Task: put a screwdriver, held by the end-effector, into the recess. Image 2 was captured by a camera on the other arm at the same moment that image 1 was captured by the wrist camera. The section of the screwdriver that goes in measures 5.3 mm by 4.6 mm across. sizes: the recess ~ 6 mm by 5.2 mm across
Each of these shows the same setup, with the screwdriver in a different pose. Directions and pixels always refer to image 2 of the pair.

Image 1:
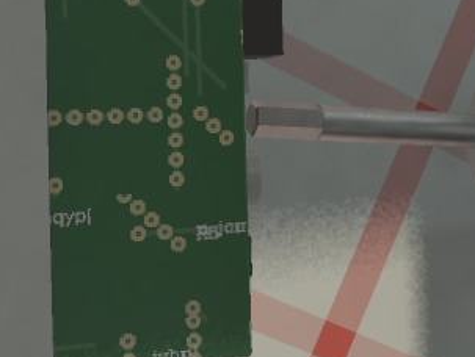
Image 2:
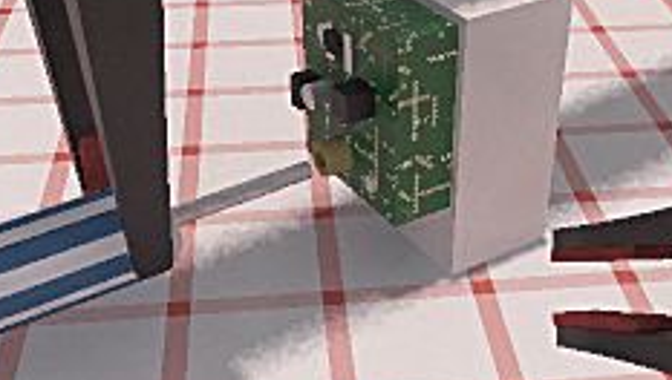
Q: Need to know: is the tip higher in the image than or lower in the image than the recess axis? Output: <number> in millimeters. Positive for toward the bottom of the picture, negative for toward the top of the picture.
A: 1.3
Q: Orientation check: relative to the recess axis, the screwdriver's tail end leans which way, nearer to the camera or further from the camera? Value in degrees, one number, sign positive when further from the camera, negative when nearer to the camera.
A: 7
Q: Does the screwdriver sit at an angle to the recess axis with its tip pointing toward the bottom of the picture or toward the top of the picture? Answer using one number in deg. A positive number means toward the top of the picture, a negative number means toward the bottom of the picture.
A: 1
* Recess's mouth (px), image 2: [320, 160]
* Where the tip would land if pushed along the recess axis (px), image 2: [323, 164]
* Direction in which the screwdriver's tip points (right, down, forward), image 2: [0.87, -0.34, 0.36]

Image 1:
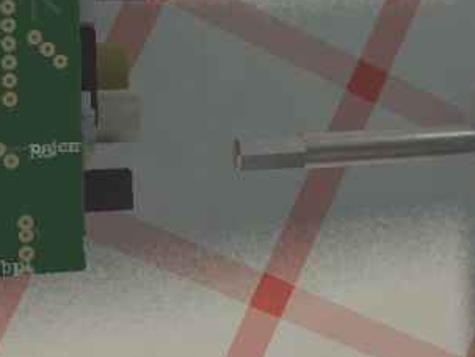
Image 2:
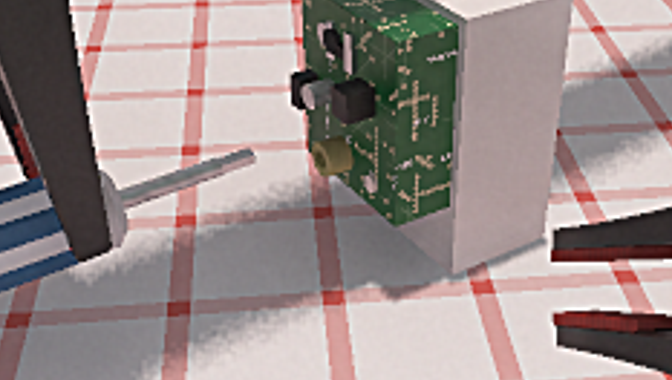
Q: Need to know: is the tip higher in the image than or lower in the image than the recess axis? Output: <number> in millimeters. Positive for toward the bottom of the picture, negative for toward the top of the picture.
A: -7.1
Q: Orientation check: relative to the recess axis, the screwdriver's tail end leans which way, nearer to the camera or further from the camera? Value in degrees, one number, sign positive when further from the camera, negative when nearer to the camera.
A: 0
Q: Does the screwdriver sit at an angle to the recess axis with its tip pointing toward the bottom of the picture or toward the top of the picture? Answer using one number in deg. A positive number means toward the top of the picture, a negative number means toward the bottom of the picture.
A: 2
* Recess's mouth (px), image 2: [320, 160]
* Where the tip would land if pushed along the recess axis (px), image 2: [299, 140]
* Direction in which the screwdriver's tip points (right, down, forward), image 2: [0.81, -0.34, 0.47]

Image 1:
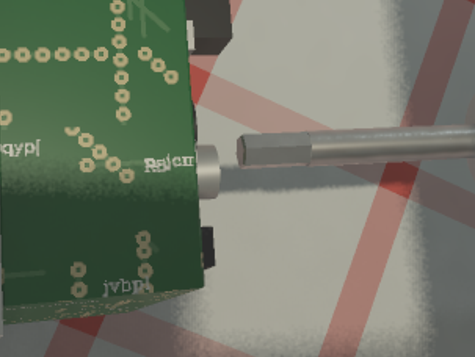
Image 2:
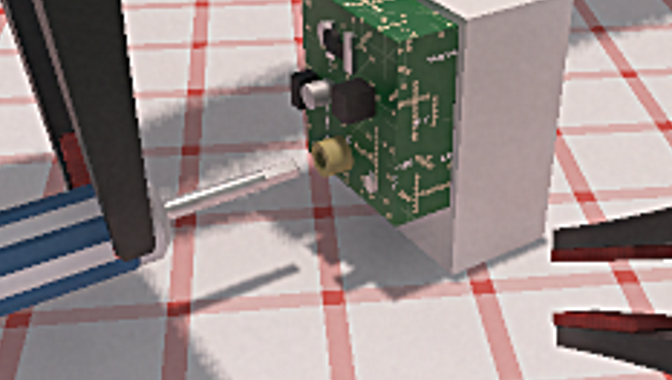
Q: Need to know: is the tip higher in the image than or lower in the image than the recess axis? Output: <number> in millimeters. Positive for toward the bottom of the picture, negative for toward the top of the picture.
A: -0.1
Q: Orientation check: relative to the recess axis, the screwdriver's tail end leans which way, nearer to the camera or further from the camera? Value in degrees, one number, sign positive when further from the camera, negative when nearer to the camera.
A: 0
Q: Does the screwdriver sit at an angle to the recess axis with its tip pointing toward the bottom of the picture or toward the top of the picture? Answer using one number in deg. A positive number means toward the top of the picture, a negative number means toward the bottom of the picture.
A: 0
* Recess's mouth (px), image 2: [320, 160]
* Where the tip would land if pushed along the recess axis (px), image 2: [320, 159]
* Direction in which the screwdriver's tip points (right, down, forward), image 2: [0.82, -0.32, 0.47]

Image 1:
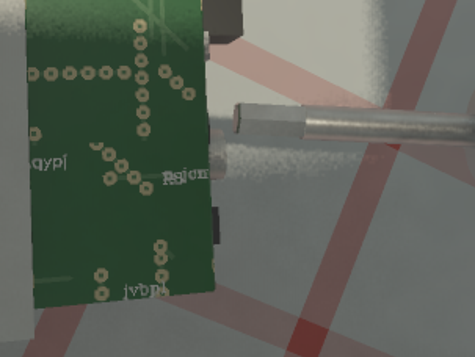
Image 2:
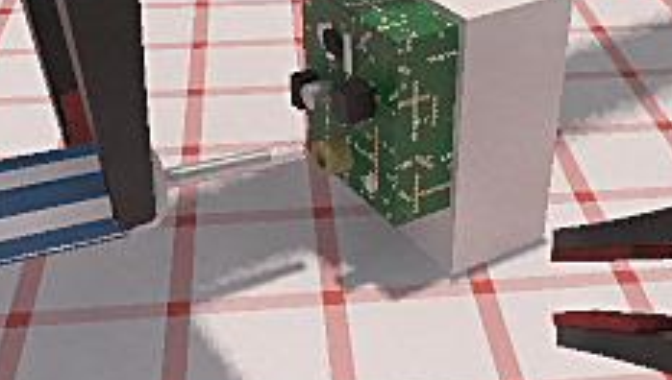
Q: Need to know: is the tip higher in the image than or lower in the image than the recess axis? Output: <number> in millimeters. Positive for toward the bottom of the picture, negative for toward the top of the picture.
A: -4.0
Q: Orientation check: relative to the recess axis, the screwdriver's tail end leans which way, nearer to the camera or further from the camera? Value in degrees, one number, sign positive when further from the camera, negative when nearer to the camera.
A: 3
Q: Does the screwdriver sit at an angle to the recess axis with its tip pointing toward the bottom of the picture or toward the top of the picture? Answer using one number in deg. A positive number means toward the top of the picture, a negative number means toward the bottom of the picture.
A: -5
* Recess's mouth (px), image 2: [320, 160]
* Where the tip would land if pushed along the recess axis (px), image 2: [320, 145]
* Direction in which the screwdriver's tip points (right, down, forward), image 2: [0.87, -0.23, 0.44]
